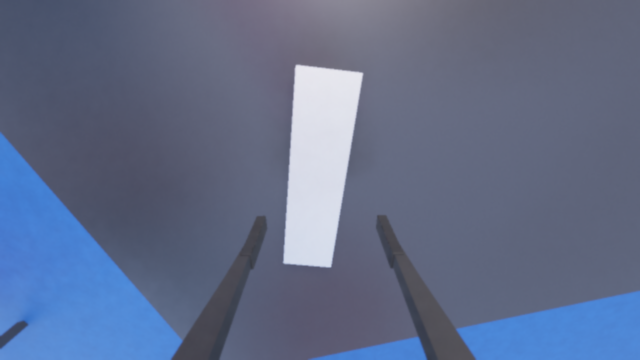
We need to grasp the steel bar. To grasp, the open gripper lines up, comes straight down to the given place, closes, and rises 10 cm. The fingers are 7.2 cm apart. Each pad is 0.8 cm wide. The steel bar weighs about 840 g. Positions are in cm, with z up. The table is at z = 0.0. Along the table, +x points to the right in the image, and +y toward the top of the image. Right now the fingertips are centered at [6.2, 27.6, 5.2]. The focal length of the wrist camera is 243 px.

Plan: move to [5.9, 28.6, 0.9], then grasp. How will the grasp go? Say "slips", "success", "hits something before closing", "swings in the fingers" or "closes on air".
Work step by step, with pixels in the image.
Open fingertips: [272, 182] and [362, 181]
Their height above the table: 0.9 cm
Way in: clear.
The fingers overlap it by 0.6 cm from their tips.
Width at the pads: 4.4 cm
Once gripped, the pads press on it about 5° from head-on.
Weight: about 840 g
Center of mass: [316, 180], 0.2 cm horizontally from the middle of where it's gripped
The pads can hold that.
Answer: success

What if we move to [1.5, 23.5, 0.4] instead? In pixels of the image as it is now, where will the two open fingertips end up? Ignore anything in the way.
[229, 231] and [308, 231]

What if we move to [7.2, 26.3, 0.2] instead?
[291, 203] and [374, 202]
